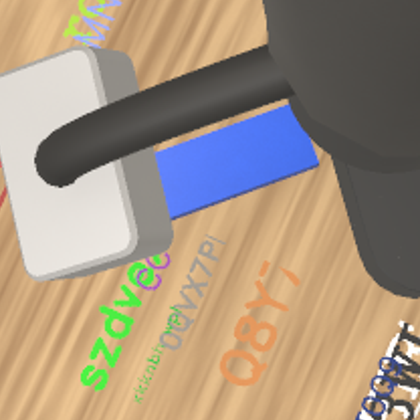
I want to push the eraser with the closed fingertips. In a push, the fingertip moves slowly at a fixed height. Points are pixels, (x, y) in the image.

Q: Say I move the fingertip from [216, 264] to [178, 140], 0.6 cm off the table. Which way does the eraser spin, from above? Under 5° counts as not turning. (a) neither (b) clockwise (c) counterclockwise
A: b
